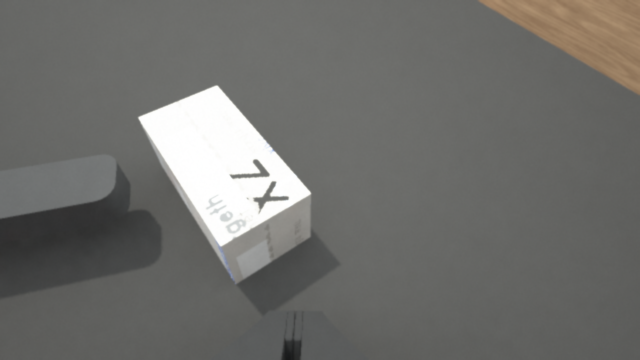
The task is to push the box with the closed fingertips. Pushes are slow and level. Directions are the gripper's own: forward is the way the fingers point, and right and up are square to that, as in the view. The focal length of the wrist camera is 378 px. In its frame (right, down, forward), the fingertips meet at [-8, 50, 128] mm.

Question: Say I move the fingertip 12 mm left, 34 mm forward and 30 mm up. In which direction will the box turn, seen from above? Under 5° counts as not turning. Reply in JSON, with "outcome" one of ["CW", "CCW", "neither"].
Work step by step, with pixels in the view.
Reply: The push goes from [295, 328] to [271, 214].
In the view, it goes mostly up.
The center of mass is at [225, 178]. Projected to the push's height, it's at [228, 188].
The push's line passes right of the center of mass.
Pushing up, right of the center of mass, turns it counterclockwise.
Answer: {"outcome": "CCW"}

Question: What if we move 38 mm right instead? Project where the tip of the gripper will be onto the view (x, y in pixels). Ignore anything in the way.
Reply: [406, 330]

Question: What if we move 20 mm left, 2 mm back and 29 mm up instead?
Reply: [232, 250]

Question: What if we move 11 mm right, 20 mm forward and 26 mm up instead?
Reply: [326, 236]

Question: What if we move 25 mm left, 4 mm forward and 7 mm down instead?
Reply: [224, 340]
